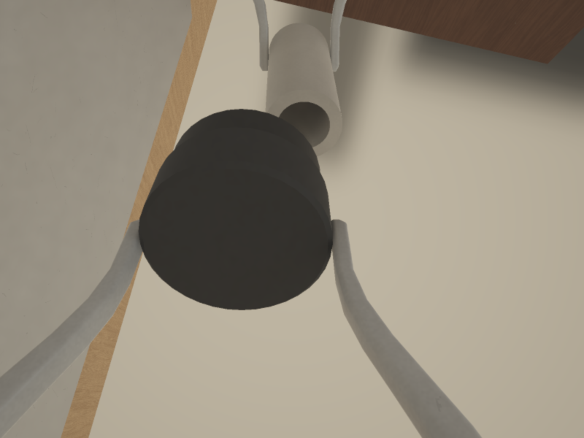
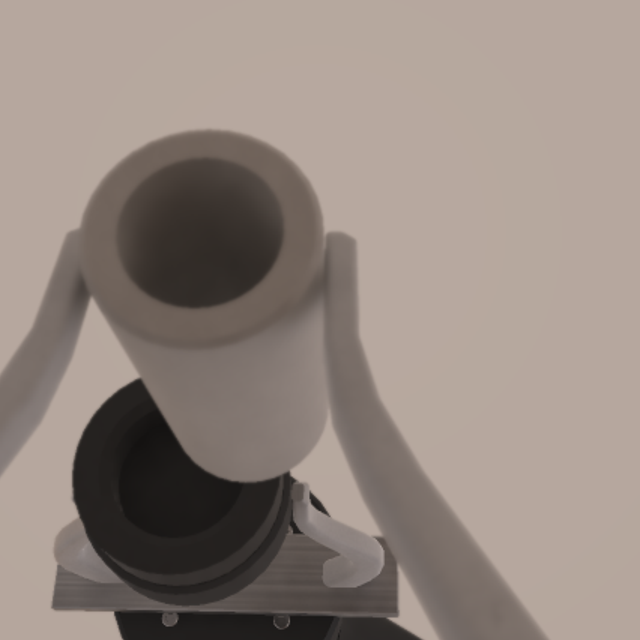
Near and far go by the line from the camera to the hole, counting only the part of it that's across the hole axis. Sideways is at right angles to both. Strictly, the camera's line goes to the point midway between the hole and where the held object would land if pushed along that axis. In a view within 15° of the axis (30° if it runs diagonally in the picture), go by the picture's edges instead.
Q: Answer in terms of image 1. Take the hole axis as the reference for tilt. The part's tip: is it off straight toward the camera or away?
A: Away, by 3°.
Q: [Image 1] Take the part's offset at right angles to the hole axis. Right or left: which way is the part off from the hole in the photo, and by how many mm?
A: Right, 17 mm
